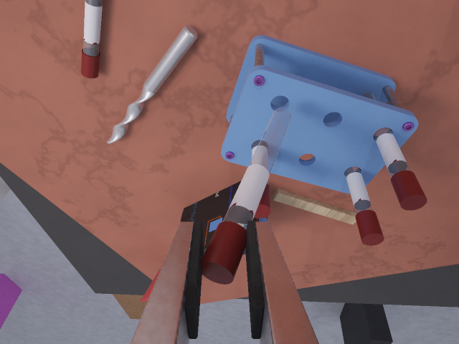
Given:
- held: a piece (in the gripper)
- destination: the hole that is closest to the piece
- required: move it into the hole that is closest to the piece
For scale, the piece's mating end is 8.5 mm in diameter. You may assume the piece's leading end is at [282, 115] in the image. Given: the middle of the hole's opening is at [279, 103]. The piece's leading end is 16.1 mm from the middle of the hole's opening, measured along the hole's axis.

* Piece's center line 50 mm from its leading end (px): [251, 187]
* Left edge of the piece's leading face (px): [274, 115]
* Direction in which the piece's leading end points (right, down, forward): [0.34, -0.64, 0.69]
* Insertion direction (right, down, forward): [0.08, -0.70, 0.71]
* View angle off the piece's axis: 32 deg
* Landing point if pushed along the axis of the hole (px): [280, 97]
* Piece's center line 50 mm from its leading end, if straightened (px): [288, 196]
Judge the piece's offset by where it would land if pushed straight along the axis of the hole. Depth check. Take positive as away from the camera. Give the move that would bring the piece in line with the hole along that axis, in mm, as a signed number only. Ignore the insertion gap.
+4
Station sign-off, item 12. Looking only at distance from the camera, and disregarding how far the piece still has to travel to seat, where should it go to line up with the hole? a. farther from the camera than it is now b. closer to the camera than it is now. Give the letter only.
a
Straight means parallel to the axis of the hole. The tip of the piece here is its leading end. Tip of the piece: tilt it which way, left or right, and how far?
14° to the left
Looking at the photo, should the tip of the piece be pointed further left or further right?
It should be pointed further left.
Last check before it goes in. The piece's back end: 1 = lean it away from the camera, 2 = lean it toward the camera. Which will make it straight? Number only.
1
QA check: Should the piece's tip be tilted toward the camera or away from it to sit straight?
The tip should be tilted 4° toward the camera.
